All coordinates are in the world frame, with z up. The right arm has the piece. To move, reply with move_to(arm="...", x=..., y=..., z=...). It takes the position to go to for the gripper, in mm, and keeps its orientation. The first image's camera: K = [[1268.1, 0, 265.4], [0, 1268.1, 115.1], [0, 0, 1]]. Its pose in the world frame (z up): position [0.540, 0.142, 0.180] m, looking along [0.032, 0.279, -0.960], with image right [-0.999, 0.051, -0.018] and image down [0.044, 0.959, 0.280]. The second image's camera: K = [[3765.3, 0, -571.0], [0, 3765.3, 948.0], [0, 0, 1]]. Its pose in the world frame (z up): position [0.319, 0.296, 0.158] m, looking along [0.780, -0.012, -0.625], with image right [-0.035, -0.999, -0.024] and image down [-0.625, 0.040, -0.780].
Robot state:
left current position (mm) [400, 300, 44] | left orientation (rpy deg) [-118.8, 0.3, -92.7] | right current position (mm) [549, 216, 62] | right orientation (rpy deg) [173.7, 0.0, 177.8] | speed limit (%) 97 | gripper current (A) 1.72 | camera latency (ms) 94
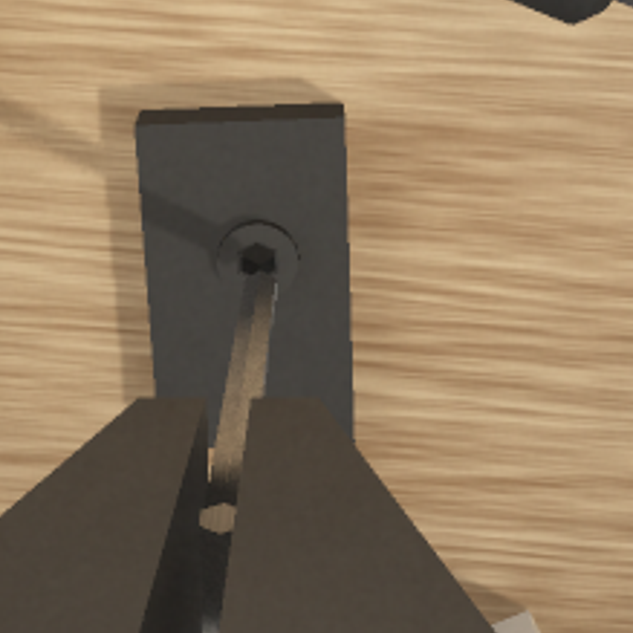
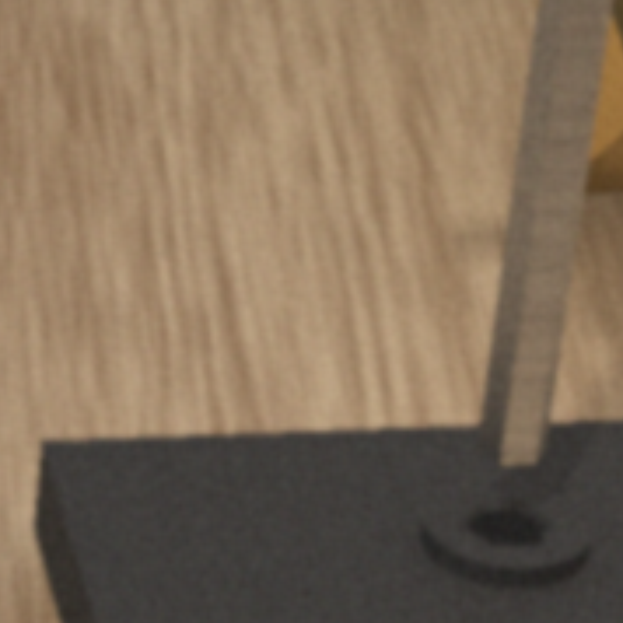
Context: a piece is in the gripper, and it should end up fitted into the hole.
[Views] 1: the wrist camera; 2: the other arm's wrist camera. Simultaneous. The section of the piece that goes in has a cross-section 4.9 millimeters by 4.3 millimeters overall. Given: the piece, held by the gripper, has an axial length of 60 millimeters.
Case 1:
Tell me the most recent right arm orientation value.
[173.7, 0.0, 177.8]
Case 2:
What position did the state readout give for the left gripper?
[400, 300, 44]
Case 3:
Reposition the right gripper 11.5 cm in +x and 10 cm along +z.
move_to(arm="right", x=664, y=216, z=162)
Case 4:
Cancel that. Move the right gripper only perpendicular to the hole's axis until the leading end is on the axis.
move_to(arm="right", x=550, y=215, z=62)
